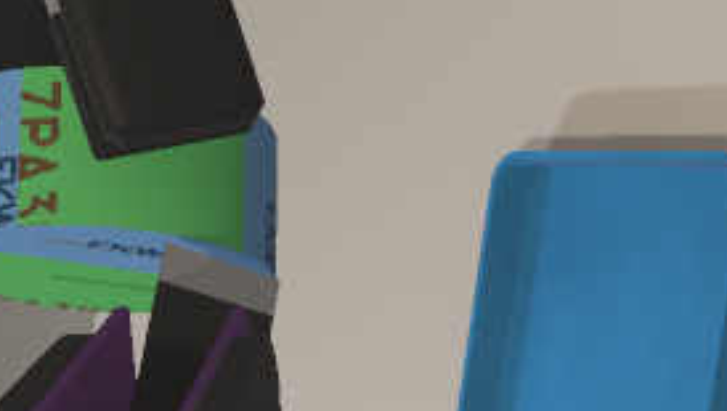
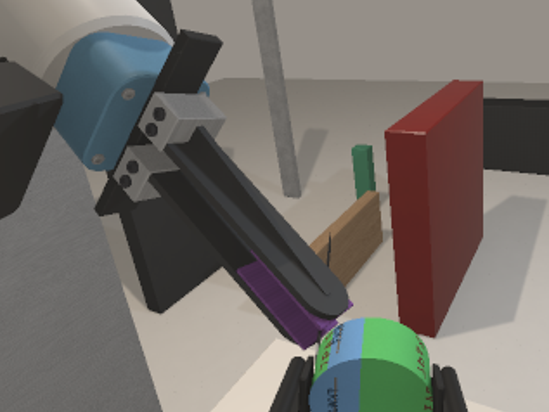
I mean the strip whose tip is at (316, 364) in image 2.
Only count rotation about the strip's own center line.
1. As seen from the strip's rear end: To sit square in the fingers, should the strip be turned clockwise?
No
